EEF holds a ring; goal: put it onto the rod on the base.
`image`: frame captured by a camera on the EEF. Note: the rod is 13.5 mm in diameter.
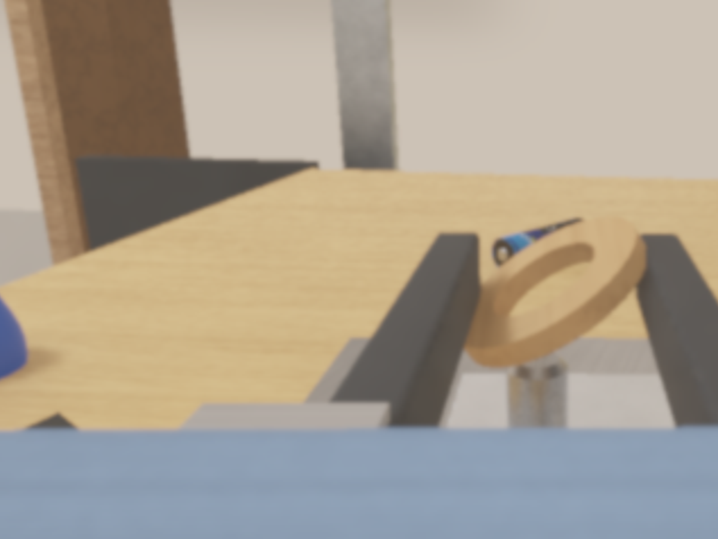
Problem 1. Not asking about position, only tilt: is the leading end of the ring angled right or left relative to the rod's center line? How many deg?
30° right
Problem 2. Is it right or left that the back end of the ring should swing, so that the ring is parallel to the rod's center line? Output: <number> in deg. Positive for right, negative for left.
30
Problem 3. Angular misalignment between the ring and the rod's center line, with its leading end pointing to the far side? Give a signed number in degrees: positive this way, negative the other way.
9
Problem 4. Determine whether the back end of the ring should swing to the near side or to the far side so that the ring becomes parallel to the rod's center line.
far side
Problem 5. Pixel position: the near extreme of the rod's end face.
x=537, y=367
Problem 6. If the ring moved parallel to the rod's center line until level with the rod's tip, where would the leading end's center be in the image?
x=556, y=364
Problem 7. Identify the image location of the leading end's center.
x=556, y=297
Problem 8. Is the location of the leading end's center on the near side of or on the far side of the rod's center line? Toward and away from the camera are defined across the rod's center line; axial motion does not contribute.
near side
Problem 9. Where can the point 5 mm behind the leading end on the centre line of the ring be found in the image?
x=544, y=278
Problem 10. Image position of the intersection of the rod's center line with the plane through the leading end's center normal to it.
x=537, y=293
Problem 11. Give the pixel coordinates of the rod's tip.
x=537, y=358
